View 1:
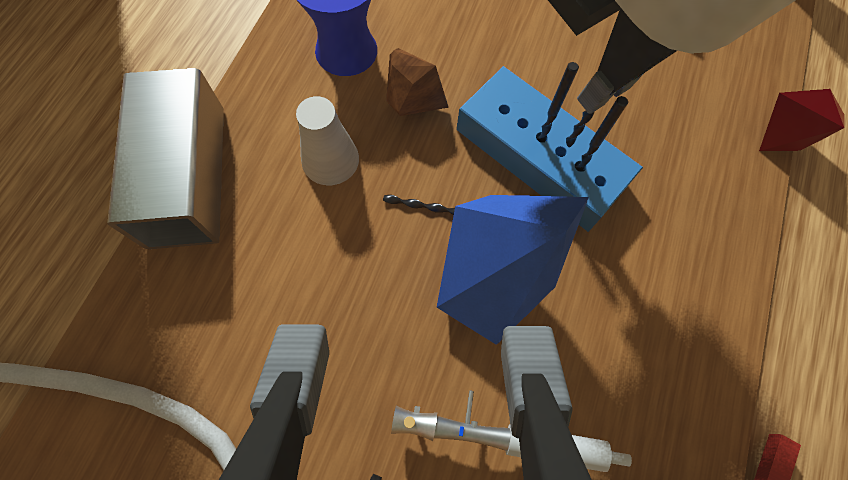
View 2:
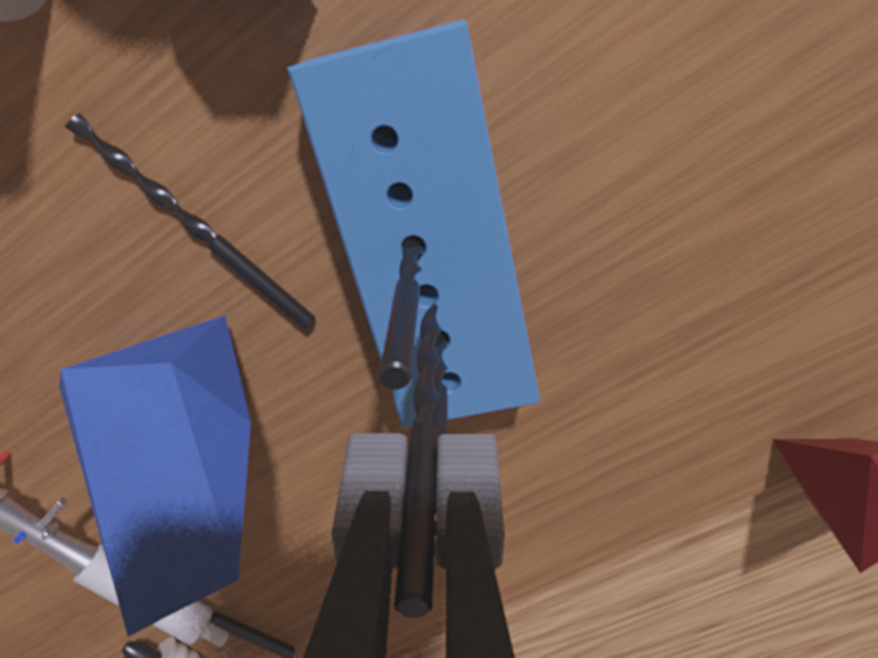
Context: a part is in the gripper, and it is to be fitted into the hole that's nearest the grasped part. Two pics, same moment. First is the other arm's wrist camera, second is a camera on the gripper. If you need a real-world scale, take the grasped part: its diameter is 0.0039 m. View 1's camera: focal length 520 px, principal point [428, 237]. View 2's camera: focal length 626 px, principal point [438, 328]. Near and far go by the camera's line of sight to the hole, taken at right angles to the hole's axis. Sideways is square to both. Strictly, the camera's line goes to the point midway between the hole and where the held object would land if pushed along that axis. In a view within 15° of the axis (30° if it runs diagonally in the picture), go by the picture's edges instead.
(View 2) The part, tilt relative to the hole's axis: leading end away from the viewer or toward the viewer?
Toward
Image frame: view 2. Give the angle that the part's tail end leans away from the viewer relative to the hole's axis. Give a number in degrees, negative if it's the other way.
3
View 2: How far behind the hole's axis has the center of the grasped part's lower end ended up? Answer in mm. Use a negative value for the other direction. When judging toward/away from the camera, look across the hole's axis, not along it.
0.4
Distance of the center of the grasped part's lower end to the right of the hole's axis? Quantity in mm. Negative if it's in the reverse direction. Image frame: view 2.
1.2
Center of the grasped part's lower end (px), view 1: [568, 143]
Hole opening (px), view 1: [561, 151]
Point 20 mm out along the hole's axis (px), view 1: [575, 124]
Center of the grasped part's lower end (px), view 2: [431, 312]
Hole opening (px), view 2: [426, 295]
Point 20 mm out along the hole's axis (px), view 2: [422, 346]
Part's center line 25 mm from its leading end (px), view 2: [426, 395]
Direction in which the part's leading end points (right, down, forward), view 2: [0.02, -0.51, 0.86]
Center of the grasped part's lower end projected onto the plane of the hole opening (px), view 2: [432, 298]
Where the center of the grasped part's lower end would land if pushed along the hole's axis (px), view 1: [564, 151]
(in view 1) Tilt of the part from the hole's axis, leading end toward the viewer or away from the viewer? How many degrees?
2° away
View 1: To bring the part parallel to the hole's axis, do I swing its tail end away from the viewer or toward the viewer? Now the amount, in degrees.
2° away
